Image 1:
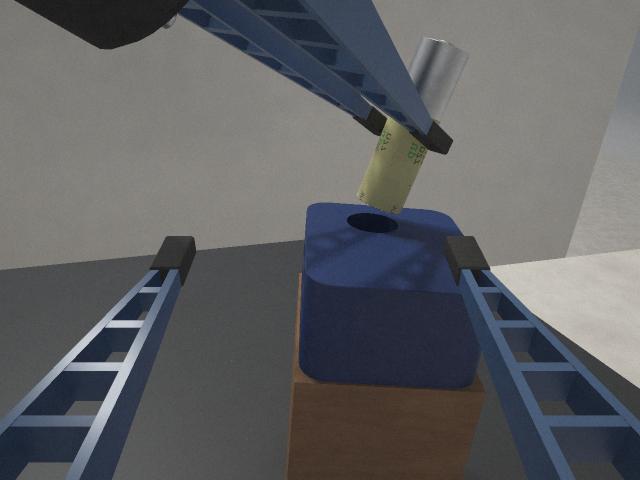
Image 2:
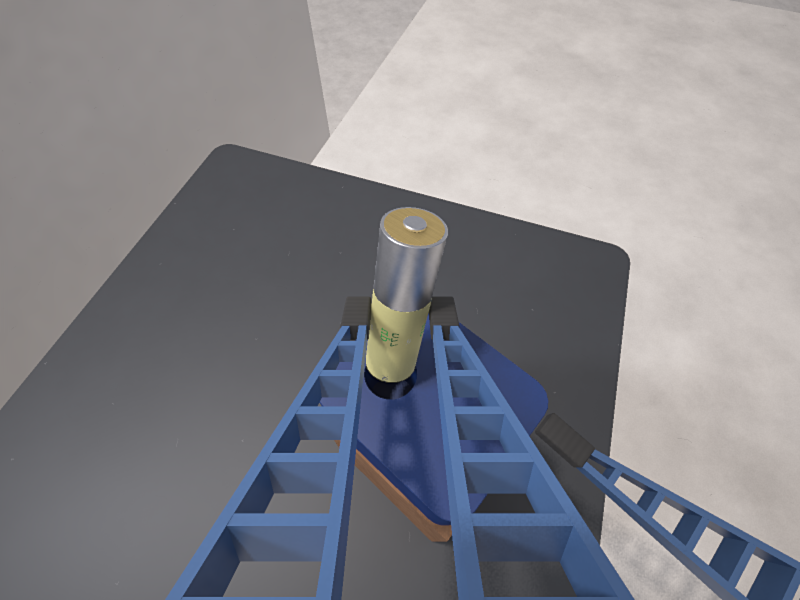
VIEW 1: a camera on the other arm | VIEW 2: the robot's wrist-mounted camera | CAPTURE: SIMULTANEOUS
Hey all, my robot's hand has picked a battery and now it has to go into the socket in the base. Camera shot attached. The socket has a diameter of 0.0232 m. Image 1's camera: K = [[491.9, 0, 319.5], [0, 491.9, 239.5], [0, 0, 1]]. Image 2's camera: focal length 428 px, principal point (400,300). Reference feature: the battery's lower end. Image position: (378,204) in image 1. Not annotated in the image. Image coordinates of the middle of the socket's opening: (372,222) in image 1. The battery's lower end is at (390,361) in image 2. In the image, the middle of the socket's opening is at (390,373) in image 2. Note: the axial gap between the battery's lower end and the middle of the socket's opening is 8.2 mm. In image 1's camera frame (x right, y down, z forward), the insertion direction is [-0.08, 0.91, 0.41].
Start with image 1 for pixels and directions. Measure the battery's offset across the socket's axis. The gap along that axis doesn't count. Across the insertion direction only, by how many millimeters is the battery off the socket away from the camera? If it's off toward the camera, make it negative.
+1.7 mm
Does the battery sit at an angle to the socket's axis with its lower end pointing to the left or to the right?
Left
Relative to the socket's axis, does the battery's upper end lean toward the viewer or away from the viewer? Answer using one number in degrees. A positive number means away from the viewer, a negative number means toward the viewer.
7.4
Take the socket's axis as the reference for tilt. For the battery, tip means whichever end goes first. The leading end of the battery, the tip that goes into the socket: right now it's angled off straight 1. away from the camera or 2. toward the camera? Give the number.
2
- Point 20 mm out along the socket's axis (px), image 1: (378,179)
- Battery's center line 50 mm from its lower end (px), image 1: (424,94)
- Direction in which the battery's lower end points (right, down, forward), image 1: [-0.35, 0.89, 0.30]
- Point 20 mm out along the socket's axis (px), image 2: (389,356)
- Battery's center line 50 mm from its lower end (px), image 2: (406,274)
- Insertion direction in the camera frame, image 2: [0.00, 0.49, 0.87]
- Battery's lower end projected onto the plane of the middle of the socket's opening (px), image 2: (390,368)
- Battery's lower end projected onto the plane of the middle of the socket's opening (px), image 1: (375,221)
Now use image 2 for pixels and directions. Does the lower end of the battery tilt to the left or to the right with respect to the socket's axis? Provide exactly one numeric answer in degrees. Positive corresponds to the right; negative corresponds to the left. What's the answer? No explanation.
-7.8
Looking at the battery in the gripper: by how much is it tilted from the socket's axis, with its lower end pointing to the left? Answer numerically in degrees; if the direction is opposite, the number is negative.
7.8
